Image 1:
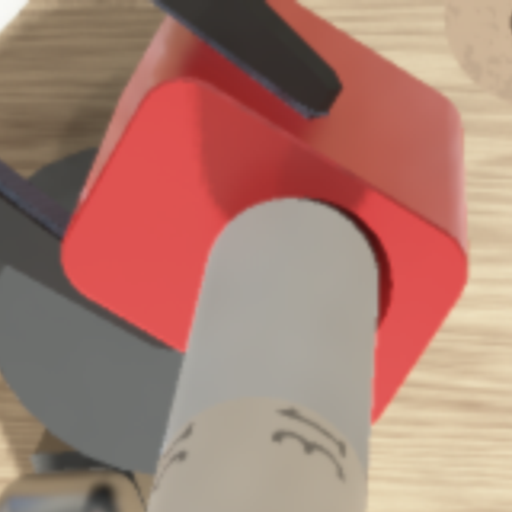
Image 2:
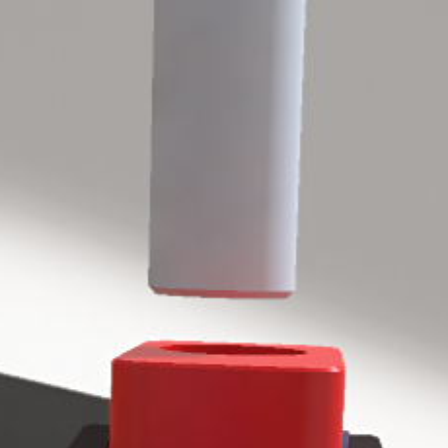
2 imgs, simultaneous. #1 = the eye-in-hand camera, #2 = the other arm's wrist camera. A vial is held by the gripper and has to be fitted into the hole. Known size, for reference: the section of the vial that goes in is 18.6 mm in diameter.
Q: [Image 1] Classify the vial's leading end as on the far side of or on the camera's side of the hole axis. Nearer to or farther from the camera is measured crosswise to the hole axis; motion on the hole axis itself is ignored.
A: Camera's side

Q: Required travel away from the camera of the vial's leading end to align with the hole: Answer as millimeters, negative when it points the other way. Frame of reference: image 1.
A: 2.5

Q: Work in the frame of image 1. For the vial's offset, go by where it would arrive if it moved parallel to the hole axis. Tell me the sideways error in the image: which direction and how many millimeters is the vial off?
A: Left, 1.5 mm
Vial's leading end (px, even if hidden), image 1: [291, 281]
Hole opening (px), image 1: [305, 283]
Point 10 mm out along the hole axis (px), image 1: [301, 315]
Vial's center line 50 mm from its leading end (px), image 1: [264, 468]
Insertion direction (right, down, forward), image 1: [0.04, -0.52, 0.85]
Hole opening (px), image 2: [233, 349]
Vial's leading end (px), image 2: [221, 296]
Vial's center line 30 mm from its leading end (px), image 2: [228, 51]
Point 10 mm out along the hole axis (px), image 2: [236, 271]
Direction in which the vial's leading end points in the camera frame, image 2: [-0.03, 0.99, 0.17]
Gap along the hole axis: 6.9 mm
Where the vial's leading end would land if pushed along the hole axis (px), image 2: [219, 350]
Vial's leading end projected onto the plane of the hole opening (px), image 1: [294, 260]

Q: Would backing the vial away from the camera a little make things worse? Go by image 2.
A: No

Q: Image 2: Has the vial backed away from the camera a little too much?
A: No
